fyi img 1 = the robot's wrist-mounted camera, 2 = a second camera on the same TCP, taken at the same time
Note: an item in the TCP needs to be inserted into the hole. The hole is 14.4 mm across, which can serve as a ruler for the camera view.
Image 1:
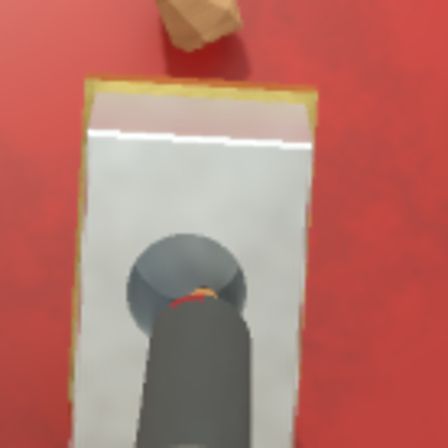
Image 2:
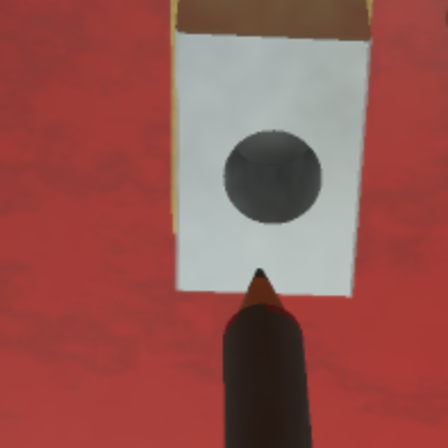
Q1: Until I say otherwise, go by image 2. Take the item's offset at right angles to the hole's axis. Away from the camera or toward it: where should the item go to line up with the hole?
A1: Toward it

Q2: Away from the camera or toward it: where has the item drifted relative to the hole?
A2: Away from it

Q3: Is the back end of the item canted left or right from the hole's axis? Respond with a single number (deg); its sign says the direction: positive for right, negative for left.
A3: 1

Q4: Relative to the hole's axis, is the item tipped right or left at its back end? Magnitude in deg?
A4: 1° right

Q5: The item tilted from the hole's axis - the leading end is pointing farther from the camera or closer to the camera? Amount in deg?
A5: 0°
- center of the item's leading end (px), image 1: (204, 289)
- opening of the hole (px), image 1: (186, 292)
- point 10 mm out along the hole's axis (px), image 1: (185, 318)
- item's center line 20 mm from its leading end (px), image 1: (200, 347)
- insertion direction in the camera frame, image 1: [0.02, -0.09, 1.00]
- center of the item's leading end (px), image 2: (259, 271)
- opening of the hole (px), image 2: (272, 178)
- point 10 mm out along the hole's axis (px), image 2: (273, 209)
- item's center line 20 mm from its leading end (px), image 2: (263, 344)
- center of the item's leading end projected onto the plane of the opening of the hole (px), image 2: (259, 214)
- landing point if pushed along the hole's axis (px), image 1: (204, 246)
